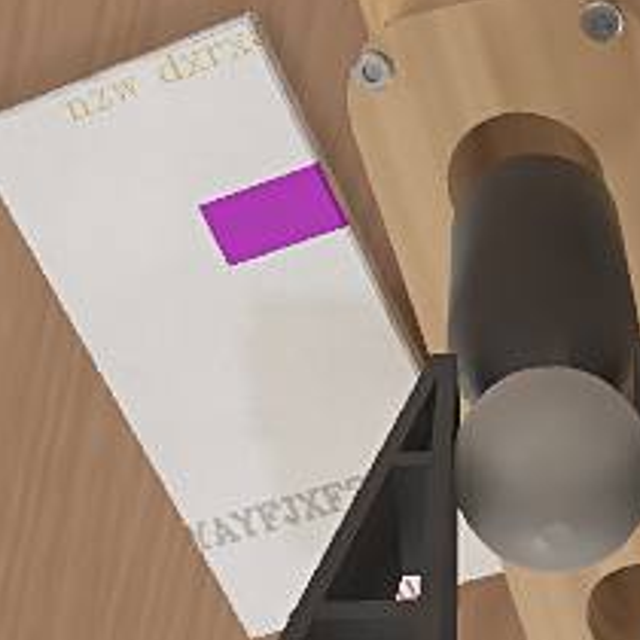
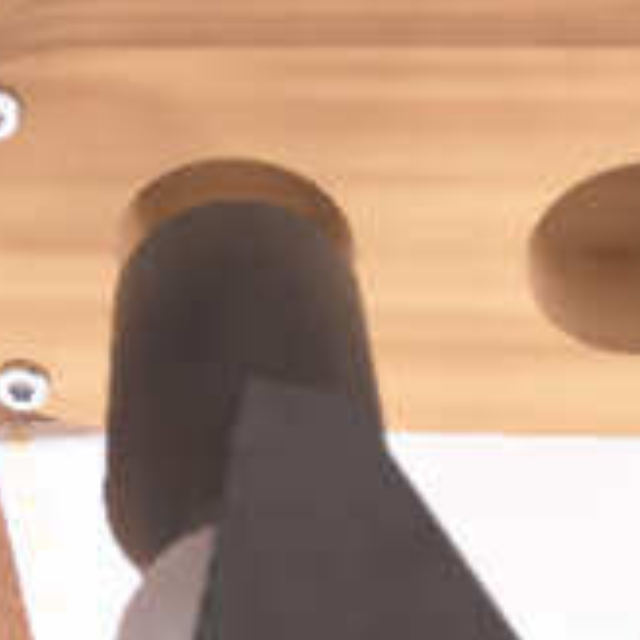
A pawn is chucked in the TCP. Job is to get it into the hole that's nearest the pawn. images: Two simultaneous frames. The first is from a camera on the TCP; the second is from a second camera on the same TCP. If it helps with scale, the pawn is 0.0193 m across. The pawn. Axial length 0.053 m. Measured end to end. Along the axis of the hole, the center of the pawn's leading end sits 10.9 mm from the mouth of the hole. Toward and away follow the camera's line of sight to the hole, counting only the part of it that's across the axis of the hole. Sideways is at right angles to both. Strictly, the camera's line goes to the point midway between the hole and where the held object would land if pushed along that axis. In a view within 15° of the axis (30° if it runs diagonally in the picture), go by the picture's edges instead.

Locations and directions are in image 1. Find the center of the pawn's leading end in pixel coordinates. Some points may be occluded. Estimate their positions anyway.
(535, 227)

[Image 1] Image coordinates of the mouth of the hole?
(525, 187)

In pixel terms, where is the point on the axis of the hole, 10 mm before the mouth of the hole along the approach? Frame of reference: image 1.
(509, 223)

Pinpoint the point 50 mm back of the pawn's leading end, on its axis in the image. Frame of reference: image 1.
(555, 510)

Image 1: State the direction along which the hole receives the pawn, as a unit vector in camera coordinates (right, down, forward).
[0.24, -0.39, 0.89]

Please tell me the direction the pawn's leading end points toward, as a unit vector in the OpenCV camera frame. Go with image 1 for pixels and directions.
[0.02, -0.42, 0.91]

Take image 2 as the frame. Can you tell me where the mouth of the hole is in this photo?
(234, 256)

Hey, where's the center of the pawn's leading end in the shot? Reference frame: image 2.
(237, 310)

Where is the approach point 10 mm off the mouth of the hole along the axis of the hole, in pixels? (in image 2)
(228, 335)

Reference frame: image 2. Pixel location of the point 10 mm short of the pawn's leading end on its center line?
(240, 375)

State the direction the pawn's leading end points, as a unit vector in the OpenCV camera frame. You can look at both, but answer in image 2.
[0.02, -0.42, 0.91]

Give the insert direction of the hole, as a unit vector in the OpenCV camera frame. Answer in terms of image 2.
[0.09, -0.59, 0.80]

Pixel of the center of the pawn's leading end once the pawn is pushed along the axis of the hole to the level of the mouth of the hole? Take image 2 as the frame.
(243, 225)

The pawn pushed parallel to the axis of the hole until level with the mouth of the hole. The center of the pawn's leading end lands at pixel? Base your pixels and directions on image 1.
(552, 188)

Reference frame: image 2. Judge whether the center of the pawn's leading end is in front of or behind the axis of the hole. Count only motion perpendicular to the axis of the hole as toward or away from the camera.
In front

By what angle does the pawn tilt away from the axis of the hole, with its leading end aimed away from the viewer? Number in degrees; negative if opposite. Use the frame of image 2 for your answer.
+12

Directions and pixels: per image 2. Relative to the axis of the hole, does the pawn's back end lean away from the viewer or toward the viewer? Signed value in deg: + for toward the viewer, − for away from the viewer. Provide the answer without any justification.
+12

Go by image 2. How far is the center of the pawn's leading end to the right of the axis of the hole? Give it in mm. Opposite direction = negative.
+0.5

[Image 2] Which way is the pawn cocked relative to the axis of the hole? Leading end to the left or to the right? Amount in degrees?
Left, 4°

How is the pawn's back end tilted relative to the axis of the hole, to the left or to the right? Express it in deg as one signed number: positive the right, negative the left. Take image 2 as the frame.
+4

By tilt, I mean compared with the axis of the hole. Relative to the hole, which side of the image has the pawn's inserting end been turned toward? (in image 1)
Left

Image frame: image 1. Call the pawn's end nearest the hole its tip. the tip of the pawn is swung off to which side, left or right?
left

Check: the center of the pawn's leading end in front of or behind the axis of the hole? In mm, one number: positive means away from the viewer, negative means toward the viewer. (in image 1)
-1.3

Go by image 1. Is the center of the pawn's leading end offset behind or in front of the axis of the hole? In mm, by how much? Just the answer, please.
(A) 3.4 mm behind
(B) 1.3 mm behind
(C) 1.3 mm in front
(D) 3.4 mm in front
C
